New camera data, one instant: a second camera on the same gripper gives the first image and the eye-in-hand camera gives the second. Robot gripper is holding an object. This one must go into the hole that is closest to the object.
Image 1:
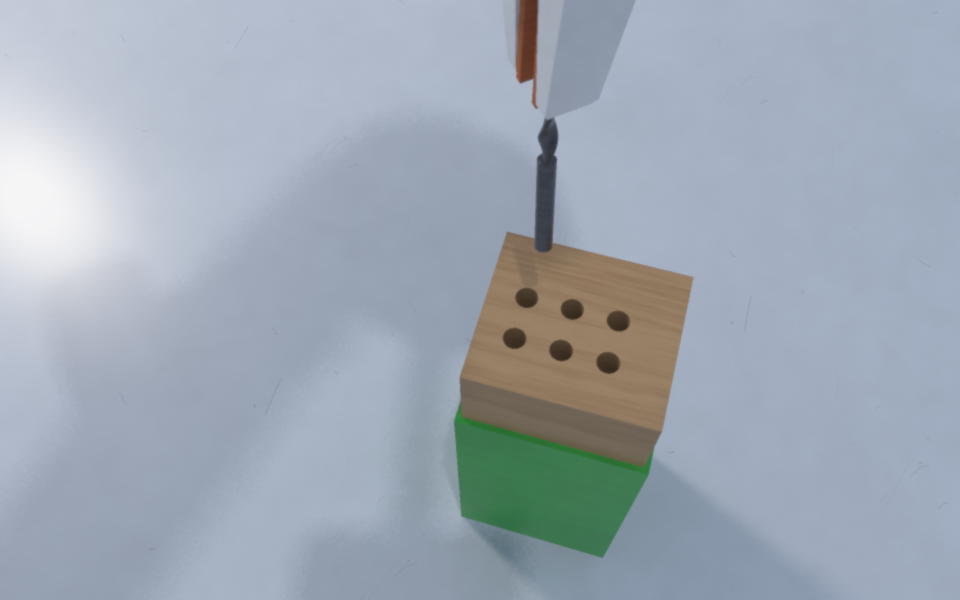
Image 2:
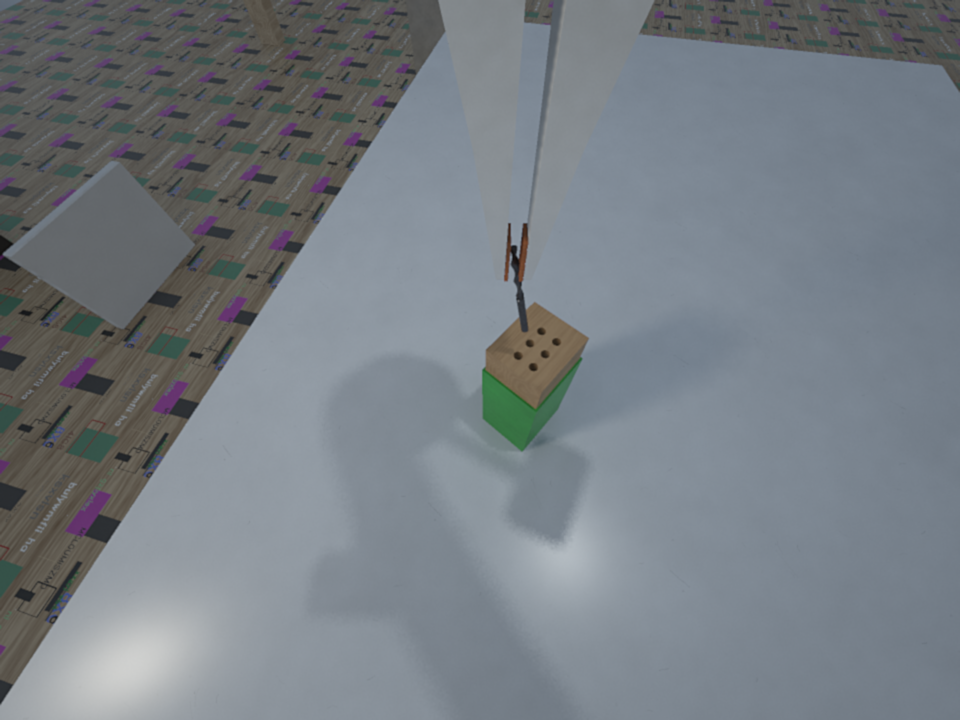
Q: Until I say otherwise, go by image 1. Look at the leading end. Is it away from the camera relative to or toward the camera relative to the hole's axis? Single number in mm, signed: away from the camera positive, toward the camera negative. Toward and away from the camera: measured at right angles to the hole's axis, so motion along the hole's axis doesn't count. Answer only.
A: -0.4

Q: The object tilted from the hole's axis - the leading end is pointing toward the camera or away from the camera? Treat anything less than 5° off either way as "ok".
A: toward

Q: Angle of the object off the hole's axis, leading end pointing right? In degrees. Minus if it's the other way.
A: +3

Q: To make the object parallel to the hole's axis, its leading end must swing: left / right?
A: left

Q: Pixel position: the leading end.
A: (543, 246)

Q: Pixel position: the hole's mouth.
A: (526, 297)

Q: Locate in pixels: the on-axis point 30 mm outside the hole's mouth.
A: (533, 230)

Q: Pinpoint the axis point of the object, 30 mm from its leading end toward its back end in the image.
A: (547, 140)

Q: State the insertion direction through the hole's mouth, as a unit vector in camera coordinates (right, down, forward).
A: [0.01, 0.48, 0.88]

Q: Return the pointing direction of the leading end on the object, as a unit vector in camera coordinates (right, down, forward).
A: [0.03, 0.63, 0.77]

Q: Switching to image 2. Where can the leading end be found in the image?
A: (524, 329)

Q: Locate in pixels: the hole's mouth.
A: (518, 355)

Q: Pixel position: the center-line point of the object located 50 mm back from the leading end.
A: (514, 259)

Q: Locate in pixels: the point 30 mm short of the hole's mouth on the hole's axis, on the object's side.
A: (522, 327)

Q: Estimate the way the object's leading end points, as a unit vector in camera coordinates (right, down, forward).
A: [0.19, 0.52, 0.84]

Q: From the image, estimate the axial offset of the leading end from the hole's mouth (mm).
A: 24.6 mm

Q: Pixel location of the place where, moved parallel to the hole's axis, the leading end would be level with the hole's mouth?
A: (520, 352)

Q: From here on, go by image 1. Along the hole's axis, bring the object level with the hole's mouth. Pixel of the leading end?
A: (537, 300)
